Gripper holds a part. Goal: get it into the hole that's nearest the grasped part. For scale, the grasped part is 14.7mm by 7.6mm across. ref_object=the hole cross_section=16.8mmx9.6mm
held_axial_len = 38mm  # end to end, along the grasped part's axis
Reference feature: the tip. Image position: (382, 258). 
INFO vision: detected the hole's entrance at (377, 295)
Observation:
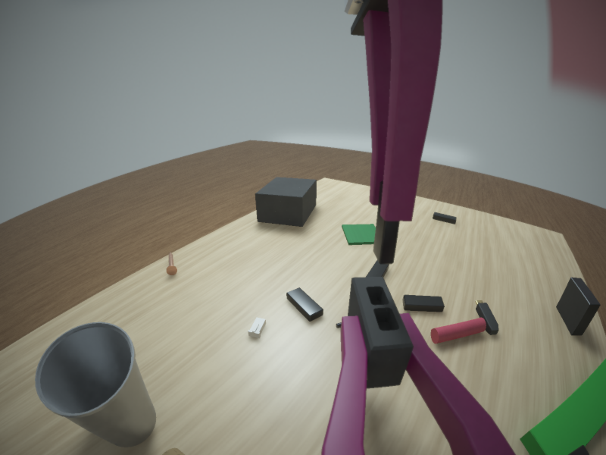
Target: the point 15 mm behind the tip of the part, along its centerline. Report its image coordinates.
(386, 230)
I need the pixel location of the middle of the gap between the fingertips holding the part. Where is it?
(388, 210)
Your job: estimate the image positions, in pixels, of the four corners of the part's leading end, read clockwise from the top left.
(374, 253), (384, 253), (391, 264), (380, 264)
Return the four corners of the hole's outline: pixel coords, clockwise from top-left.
(365, 286), (382, 286), (389, 304), (371, 305)
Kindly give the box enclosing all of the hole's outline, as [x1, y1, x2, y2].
[365, 286, 389, 305]
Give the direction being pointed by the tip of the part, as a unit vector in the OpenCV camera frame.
[-0.01, 0.94, 0.35]
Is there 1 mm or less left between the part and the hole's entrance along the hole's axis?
No
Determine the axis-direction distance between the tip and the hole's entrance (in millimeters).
20.2 mm
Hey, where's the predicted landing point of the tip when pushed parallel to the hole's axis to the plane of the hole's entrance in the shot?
(377, 291)
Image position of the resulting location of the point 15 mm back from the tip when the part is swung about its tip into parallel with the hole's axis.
(386, 230)
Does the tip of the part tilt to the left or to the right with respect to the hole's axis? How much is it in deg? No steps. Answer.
0 deg
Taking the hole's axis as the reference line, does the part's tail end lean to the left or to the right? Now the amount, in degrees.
0 deg
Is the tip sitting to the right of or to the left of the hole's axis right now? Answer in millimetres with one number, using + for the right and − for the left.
0.0
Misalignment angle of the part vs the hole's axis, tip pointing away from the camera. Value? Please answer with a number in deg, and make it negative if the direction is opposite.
-2
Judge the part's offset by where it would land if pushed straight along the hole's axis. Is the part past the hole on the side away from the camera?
Yes
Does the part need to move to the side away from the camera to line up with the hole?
No
